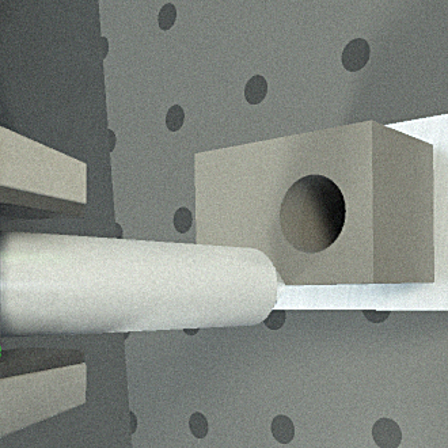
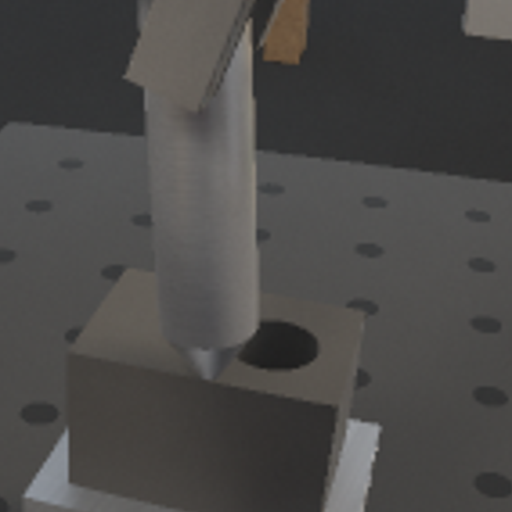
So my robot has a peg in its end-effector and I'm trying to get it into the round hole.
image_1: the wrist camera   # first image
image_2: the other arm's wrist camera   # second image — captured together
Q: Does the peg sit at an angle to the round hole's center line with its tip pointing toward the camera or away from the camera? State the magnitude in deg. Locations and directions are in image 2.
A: Toward, 2°

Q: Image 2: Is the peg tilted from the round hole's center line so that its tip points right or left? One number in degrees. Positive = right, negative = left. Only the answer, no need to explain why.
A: +5

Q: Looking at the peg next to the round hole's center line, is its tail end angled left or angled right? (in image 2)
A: Left

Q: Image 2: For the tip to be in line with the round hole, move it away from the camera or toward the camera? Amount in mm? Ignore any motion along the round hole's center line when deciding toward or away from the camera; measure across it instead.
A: Away, 15.1 mm

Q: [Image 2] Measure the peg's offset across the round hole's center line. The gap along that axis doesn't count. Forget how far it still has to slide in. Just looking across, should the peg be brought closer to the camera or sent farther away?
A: farther away
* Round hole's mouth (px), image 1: [311, 214]
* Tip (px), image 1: [279, 287]
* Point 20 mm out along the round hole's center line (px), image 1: [260, 206]
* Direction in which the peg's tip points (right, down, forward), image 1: [0.69, -0.02, 0.72]
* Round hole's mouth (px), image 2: [273, 344]
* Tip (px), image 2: [210, 374]
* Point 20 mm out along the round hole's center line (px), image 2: [282, 255]
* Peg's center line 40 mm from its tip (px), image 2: [202, 173]
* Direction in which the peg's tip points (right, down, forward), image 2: [0.08, 0.91, 0.41]
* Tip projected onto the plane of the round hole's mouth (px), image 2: [209, 382]
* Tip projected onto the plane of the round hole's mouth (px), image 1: [283, 287]
